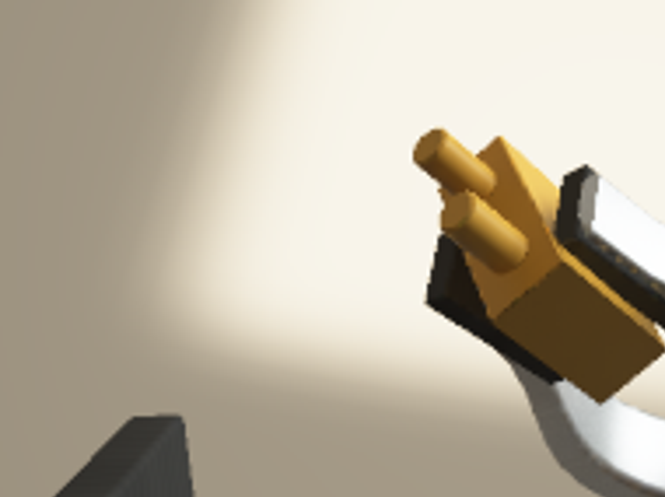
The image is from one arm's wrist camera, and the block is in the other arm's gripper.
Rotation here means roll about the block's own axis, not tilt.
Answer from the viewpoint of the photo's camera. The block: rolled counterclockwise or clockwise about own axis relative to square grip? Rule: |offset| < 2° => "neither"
Counterclockwise
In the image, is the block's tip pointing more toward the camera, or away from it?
Toward
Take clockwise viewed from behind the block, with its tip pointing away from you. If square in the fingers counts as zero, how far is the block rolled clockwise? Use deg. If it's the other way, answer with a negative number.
29.6
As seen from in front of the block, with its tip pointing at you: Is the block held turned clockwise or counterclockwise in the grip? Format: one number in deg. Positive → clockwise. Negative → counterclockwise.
-29.6
